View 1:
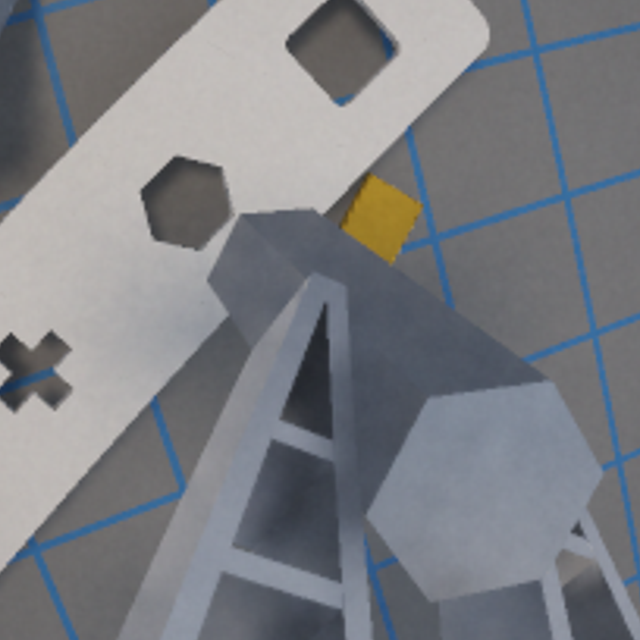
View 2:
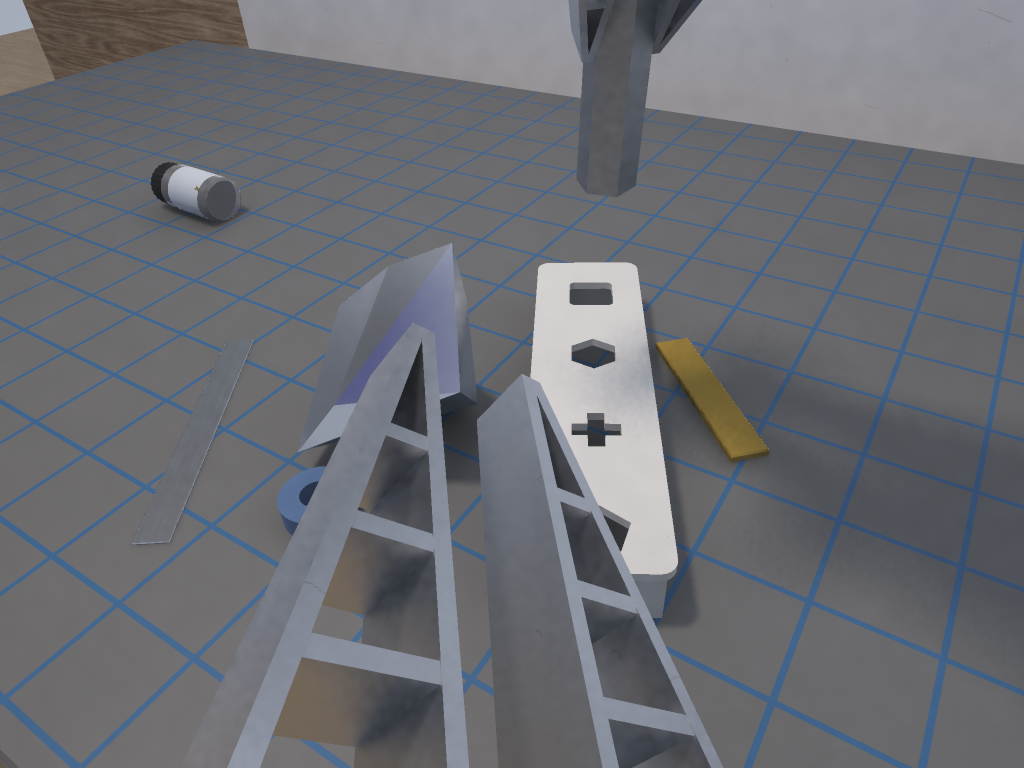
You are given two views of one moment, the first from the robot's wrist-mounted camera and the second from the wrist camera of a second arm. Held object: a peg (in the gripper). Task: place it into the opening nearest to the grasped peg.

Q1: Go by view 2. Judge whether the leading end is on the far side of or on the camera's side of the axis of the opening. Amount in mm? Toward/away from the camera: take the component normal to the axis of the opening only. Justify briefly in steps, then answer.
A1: Leading end at (605, 182), opening at (593, 353)
Gap along the axis ≈ 86.8 mm
Pushed straight in, it lands at (598, 359)
Its miss has a component of 6.2 px towards the camera
Scale that way ≈ 1.26 px/mm
Offset = 6.2 / 1.26 = 4.9 mm
Answer: Camera's side, 4.9 mm
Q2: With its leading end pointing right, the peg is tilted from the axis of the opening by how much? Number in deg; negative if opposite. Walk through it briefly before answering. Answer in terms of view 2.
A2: Leading end at (605, 182)
50 mm back along its center line: (617, 51)
If it were straight, that would be at (611, 46)
The difference has a component of 6.3 px right
At about 2.89 px/mm, that's 6.3 / 2.89 = 2.2 mm
Its back end leans asin(2.2 / 50) = 3° that way, so its leading end points left
Answer: -3
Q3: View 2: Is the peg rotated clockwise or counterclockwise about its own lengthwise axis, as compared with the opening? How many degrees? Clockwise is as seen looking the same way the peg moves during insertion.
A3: Counterclockwise, 19°
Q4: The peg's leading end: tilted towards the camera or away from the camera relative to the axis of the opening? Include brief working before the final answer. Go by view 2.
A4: Leading end at (605, 182)
50 mm back along its center line: (617, 51)
If it were straight, that would be at (611, 46)
The difference has a component of 4.0 px towards the camera
At about 0.76 px/mm, that's 4.0 / 0.76 = 5.3 mm
Its back end leans asin(5.3 / 50) = 6° that way, so its leading end points away from the camera
Answer: Away
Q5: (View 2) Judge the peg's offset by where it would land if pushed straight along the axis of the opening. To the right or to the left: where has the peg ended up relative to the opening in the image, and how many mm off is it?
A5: To the right, 2.6 mm
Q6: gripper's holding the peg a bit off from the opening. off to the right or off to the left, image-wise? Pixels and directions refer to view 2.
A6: to the right
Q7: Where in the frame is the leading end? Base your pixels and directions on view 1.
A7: (278, 273)
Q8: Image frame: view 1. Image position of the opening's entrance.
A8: (187, 203)
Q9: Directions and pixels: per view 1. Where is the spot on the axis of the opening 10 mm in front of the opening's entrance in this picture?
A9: (196, 206)
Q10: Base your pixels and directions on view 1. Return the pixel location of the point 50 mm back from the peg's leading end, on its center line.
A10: (372, 371)
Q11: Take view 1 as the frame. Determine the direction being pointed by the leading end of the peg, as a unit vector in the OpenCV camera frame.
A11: [-0.38, -0.31, 0.87]
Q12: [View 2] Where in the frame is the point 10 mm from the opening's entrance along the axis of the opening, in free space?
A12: (593, 335)
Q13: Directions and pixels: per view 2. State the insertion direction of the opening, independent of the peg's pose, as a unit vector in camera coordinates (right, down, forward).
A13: [0.04, 0.78, 0.62]
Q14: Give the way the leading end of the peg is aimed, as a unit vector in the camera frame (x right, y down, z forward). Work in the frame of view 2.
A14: [0.01, 0.71, 0.70]
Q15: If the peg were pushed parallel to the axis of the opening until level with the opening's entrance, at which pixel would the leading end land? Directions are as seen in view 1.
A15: (179, 225)
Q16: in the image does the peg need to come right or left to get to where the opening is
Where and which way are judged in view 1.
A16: right
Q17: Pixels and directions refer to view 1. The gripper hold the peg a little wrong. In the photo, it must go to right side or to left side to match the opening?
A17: Right side
